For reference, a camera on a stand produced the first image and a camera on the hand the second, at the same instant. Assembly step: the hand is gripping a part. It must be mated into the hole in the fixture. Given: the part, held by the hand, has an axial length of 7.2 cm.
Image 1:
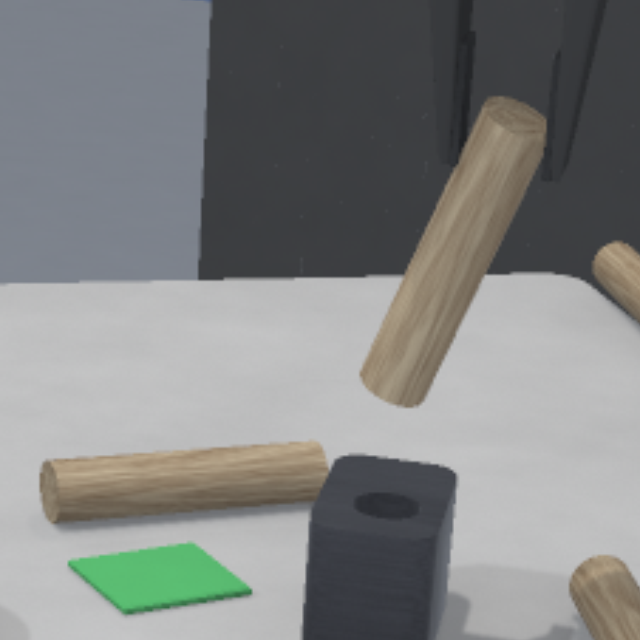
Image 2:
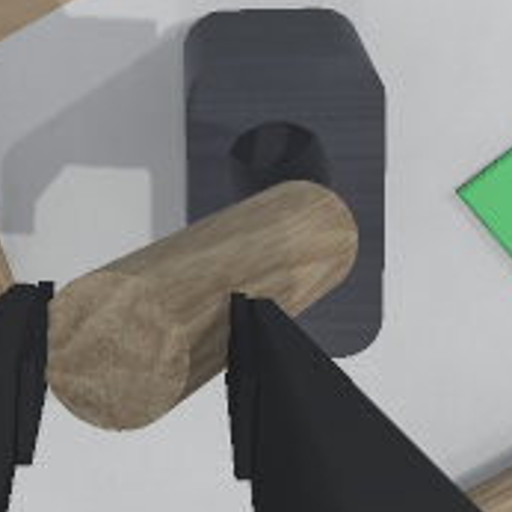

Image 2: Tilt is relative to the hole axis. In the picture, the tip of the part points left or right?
right
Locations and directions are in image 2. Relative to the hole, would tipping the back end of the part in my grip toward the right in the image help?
Yes
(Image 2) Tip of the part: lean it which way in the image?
Left
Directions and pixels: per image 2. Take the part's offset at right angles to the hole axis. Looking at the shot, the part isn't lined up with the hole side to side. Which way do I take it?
Left
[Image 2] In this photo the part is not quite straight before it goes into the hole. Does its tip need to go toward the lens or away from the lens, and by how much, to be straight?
Toward the lens, 15°
